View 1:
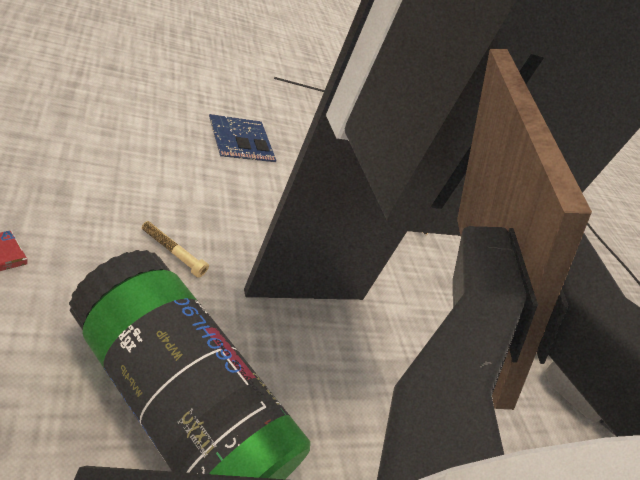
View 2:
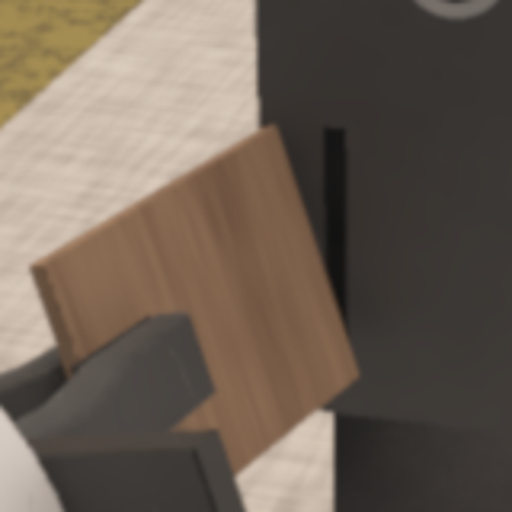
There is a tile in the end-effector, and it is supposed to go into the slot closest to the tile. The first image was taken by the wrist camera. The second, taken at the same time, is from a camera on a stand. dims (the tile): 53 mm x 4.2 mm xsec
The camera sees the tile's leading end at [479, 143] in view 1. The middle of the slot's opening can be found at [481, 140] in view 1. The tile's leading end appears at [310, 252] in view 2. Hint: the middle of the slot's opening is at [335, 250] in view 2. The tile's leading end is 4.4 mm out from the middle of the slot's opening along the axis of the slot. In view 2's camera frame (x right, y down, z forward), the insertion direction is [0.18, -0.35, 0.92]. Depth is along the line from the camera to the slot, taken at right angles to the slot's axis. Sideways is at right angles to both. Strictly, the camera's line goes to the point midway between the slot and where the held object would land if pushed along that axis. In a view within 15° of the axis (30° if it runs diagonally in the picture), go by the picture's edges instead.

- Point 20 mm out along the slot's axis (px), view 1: [515, 185]
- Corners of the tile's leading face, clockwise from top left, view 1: [489, 48], [507, 48], [470, 219], [457, 219]
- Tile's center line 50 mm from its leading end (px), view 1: [516, 266]
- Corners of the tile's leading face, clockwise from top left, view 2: [260, 128], [276, 125], [359, 375], [343, 376]
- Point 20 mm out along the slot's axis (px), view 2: [311, 299]
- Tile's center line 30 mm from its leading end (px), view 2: [218, 317]
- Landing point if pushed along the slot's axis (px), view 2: [315, 242]
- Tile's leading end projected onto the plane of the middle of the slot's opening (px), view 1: [472, 134]

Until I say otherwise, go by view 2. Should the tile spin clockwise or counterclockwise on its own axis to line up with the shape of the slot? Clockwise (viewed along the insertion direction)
Clockwise

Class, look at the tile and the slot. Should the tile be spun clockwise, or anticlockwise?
clockwise

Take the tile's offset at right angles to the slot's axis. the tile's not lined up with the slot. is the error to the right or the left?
to the left

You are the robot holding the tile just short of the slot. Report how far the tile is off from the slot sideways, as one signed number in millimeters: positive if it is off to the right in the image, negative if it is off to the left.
-4.3 mm

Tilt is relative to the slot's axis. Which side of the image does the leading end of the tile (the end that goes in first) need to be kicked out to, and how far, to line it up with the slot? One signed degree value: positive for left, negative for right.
19°

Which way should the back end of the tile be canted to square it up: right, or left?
It should be canted right.

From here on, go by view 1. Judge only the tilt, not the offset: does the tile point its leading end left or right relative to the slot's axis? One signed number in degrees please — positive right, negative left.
10
